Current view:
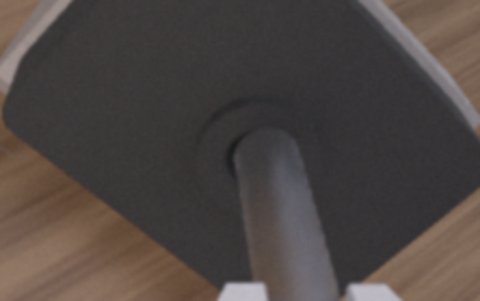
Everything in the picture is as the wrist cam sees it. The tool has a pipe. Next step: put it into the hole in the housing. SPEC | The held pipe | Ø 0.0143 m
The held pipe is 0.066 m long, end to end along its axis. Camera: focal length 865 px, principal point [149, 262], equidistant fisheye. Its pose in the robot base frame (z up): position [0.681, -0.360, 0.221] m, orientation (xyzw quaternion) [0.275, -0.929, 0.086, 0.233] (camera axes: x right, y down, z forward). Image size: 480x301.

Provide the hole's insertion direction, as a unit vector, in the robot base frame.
[0.00, -0.72, -0.69]
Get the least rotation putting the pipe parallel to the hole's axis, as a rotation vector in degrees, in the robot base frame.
[0, 0, 0]
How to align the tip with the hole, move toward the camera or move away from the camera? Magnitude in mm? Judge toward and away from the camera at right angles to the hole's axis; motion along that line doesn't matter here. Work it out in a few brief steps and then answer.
Tip at [266, 157], hole at [259, 161]
Gap along the axis ≈ 10.5 mm
Pushed straight in, it lands at [262, 135]
Its miss has a component of 25.5 px toward the camera
Scale that way ≈ 3.78 px/mm
Offset = 25.5 / 3.78 = 6.7 mm
=> away, 6.7 mm
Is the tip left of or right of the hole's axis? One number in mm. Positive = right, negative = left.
1.9
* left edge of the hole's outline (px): [227, 168]
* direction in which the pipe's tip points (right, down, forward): [0.01, -0.58, 0.81]
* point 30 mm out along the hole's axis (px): [273, 232]
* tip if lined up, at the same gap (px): [264, 184]
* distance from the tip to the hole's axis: 7.0 mm
